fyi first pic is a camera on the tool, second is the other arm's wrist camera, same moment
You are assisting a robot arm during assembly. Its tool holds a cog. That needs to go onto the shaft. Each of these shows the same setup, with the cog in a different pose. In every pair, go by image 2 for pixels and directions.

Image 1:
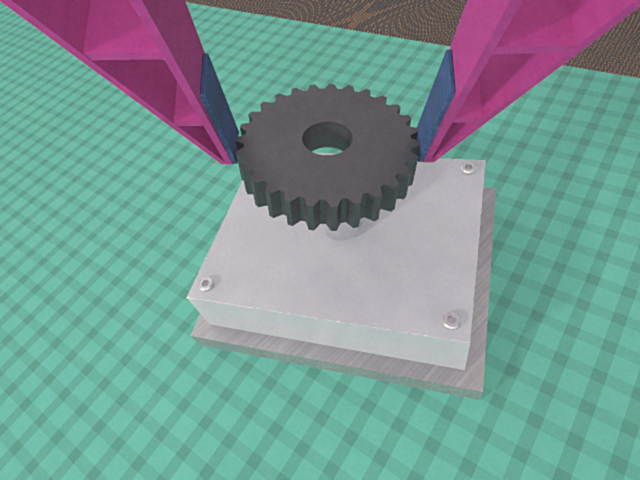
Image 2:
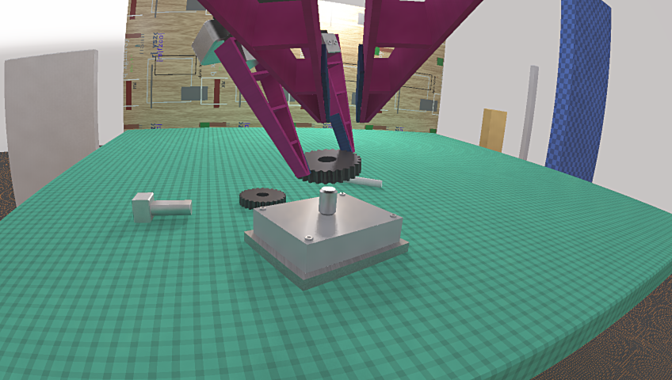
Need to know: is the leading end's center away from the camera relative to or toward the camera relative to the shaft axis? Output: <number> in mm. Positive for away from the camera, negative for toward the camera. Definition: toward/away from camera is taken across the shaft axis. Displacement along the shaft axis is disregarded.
1.1
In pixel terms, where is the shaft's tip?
(328, 188)
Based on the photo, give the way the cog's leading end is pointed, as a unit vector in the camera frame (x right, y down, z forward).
[0.02, 0.91, 0.42]

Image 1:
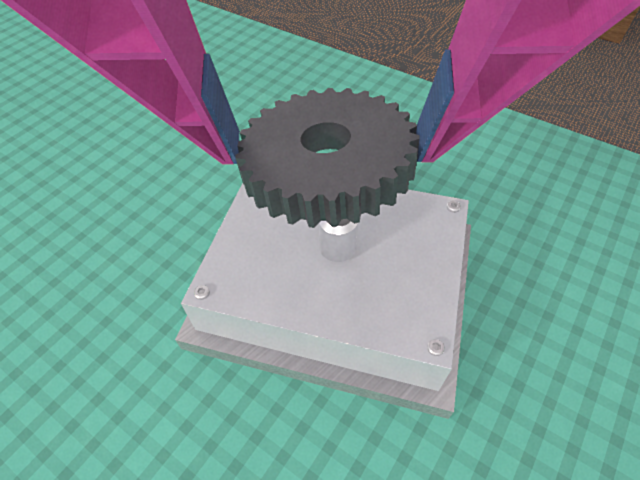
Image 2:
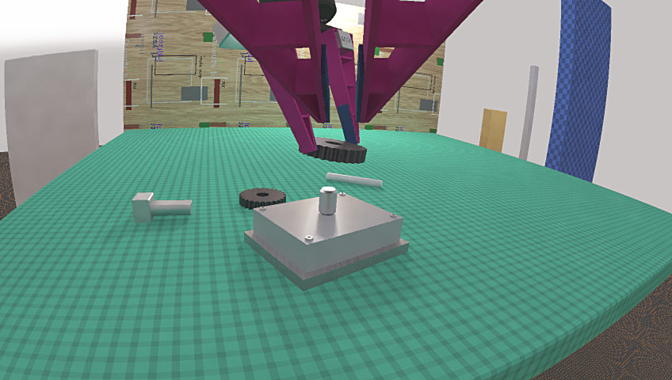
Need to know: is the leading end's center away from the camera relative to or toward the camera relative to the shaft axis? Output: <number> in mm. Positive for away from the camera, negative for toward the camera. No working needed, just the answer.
3.7
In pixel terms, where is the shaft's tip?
(328, 188)
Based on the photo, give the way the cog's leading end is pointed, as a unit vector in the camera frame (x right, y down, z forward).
[-0.17, 0.95, 0.26]

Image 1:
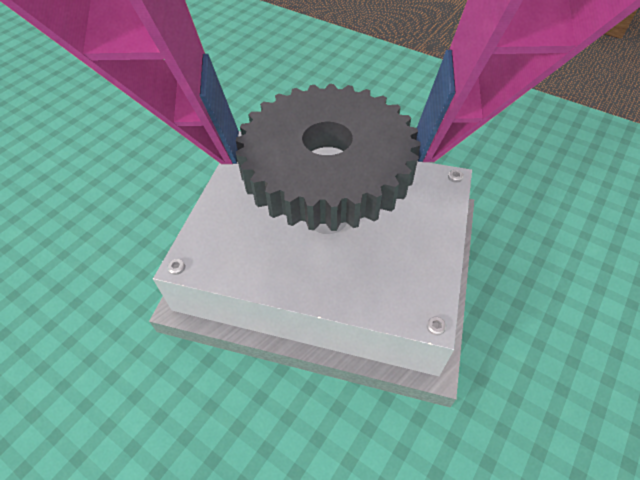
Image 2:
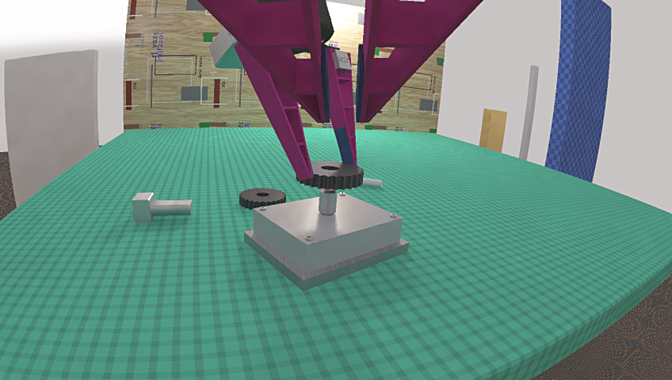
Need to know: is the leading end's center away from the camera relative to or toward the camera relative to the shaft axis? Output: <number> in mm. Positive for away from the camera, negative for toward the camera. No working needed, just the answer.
0.0
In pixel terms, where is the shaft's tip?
(328, 188)
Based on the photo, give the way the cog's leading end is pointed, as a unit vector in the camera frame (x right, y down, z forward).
[-0.07, 0.96, 0.29]

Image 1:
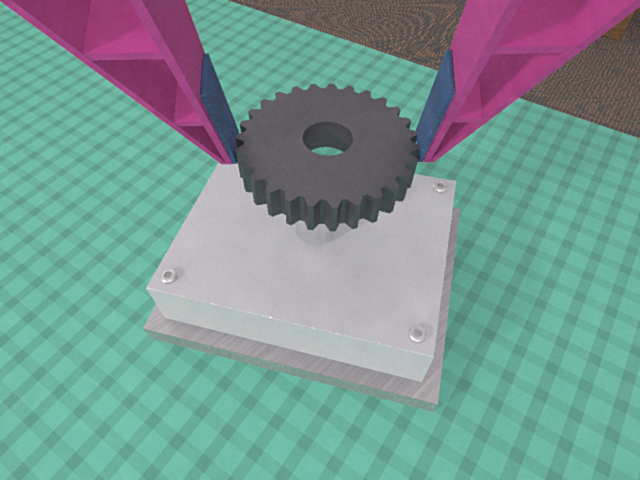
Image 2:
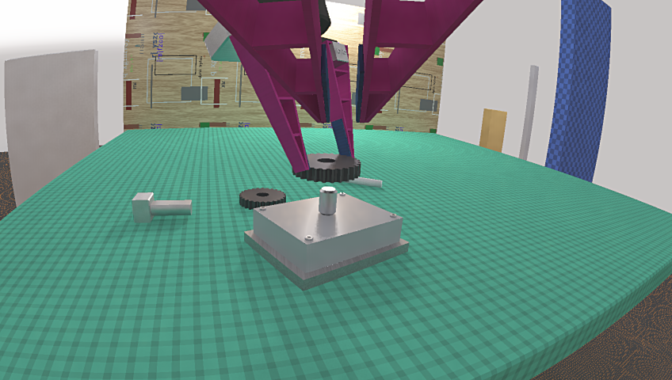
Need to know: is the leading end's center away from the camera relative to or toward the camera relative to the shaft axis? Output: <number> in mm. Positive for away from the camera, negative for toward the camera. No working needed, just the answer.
-3.0
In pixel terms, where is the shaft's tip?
(328, 188)
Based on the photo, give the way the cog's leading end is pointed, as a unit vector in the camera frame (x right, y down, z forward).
[-0.04, 0.95, 0.32]

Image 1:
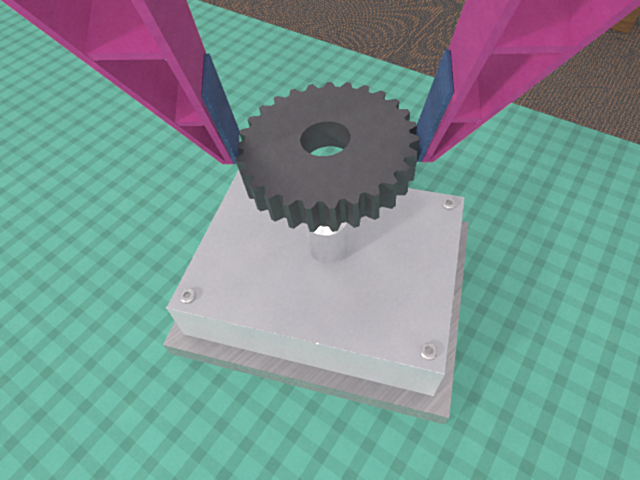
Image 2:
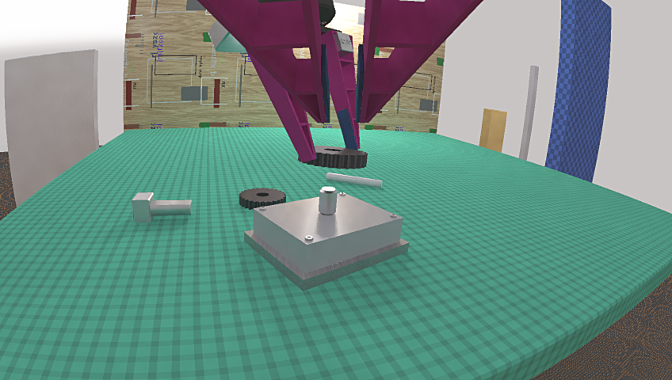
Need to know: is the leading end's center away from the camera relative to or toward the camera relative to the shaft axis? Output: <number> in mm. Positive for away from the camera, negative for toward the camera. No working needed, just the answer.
-2.1
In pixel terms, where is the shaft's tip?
(328, 188)
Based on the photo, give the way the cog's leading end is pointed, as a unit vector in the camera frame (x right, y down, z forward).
[-0.09, 0.97, 0.23]
